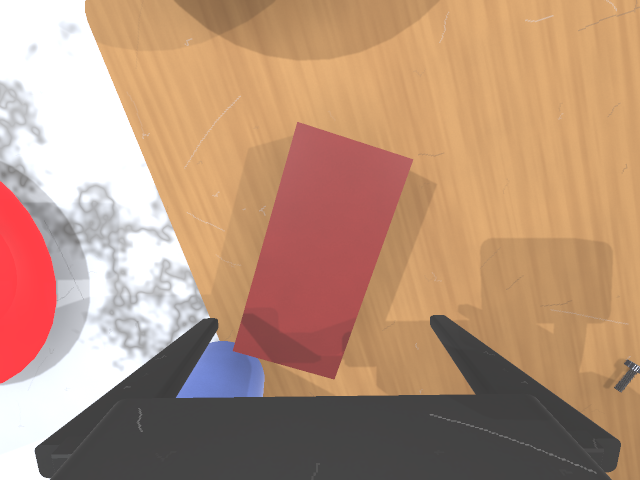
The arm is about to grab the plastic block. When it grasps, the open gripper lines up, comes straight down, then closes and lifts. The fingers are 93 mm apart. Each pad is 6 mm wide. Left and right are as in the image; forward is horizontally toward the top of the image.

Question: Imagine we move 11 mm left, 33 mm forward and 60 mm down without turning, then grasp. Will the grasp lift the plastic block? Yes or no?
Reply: Yes
